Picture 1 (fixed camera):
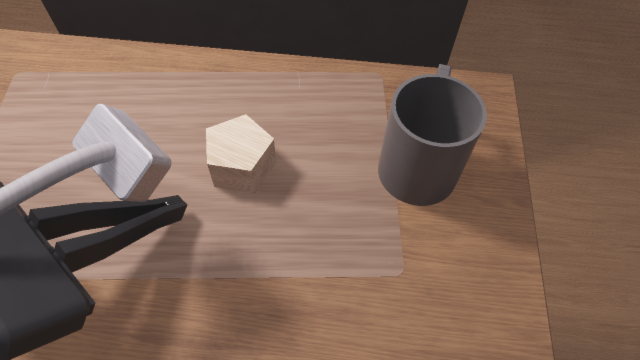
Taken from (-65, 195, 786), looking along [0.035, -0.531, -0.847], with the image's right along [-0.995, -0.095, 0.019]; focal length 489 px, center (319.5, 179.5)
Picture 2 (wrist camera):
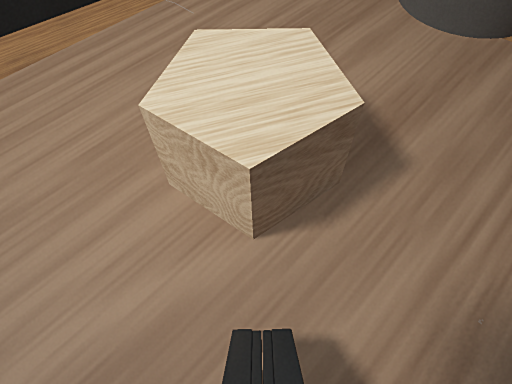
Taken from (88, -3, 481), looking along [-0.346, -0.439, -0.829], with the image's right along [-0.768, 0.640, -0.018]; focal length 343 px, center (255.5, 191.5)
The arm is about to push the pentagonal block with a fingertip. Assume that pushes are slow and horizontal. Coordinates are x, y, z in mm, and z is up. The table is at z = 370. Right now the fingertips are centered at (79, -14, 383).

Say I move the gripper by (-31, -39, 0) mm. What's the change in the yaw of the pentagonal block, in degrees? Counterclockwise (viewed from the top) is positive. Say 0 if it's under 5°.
0

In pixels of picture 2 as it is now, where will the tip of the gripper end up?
(256, 198)

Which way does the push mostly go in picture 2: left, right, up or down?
up

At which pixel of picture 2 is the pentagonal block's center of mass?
(252, 126)

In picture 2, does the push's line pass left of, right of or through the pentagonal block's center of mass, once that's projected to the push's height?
Through it
